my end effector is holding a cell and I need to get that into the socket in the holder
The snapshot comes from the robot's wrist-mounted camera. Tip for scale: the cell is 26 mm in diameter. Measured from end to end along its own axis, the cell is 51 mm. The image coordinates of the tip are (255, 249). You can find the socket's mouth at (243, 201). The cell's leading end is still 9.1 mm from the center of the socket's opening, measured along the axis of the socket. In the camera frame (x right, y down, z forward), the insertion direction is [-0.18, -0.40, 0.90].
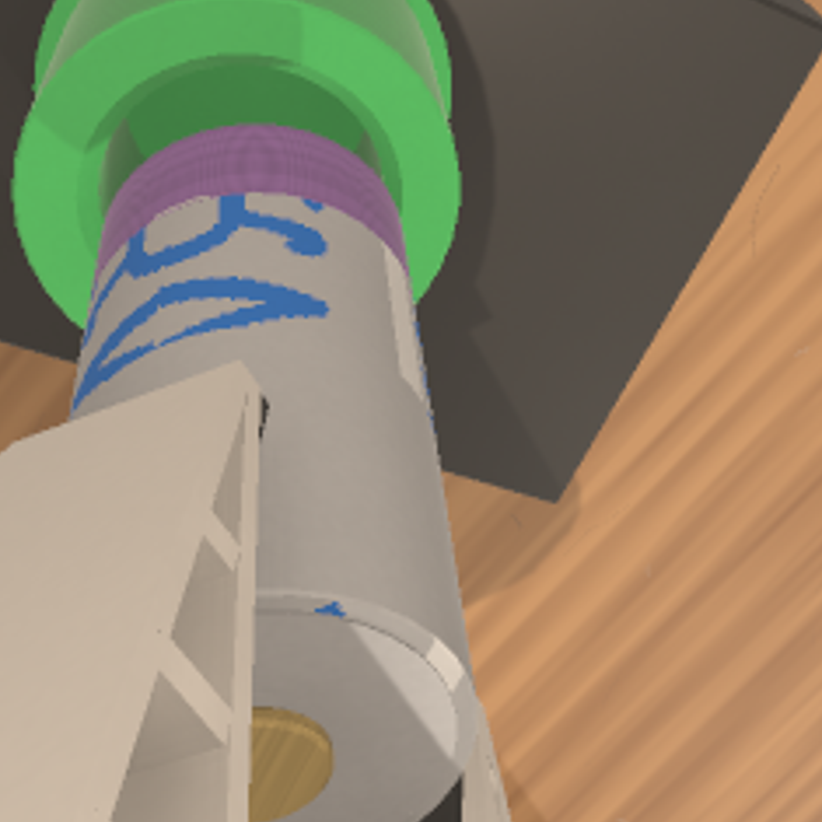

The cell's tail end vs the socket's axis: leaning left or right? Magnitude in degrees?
Right, 1°
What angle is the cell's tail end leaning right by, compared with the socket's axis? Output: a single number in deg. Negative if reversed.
1
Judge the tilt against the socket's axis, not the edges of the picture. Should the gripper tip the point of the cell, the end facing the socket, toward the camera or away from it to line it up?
Away from it
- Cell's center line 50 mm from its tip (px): (252, 756)
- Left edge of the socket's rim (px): (96, 197)
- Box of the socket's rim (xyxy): [96, 71, 383, 321]
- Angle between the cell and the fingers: 10°
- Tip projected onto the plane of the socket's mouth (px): (257, 201)
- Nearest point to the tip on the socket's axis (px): (240, 249)
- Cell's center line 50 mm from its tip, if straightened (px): (238, 695)
